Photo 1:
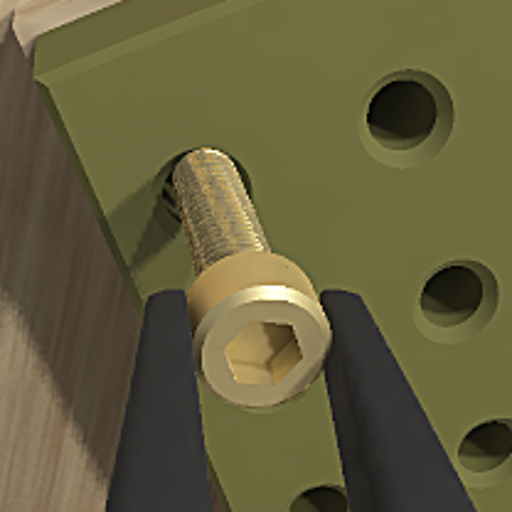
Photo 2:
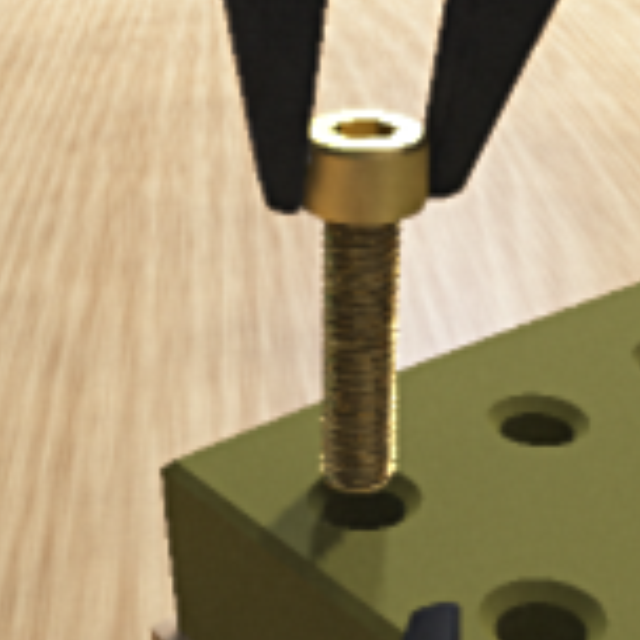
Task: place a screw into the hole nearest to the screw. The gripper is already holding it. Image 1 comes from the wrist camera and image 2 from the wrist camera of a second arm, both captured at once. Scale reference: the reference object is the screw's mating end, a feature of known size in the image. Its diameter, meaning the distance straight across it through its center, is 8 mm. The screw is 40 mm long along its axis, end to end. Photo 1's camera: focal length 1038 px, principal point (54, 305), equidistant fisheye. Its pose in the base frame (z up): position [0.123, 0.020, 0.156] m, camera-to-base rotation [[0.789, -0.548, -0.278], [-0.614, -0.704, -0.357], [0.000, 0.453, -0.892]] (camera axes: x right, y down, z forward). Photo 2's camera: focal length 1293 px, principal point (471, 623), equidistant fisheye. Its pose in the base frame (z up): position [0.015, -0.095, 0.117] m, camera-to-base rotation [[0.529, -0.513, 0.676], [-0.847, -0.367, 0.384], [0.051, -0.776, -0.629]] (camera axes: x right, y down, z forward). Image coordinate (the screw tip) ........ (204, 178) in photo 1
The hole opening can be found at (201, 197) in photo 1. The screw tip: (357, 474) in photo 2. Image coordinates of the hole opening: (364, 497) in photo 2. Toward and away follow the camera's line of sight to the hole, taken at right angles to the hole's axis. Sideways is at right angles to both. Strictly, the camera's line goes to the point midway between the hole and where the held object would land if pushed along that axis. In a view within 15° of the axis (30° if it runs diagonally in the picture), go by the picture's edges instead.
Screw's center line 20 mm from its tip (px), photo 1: (229, 252)
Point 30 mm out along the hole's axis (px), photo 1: (241, 310)
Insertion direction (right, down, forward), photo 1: [0.00, -0.45, 0.89]
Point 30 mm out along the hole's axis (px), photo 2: (366, 240)
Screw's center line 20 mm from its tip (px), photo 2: (359, 312)
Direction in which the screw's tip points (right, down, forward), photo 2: [-0.06, 0.75, 0.65]
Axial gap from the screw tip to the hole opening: 1.2 mm
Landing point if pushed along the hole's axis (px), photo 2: (357, 483)
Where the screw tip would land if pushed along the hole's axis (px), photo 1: (203, 175)
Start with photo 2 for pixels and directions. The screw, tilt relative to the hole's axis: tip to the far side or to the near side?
Far side
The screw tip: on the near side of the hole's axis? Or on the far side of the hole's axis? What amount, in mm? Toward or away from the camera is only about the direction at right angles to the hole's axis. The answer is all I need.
Far side, 2.8 mm
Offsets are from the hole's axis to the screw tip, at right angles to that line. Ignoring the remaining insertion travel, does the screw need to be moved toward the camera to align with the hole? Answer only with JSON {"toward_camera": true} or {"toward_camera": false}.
{"toward_camera": true}
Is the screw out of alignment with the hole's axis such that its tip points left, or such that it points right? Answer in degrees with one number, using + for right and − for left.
-0.6
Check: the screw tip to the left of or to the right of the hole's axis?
Left
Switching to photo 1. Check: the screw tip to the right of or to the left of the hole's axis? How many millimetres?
Right, 1.1 mm
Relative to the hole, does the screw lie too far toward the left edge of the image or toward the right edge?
It lies too far toward the right edge.
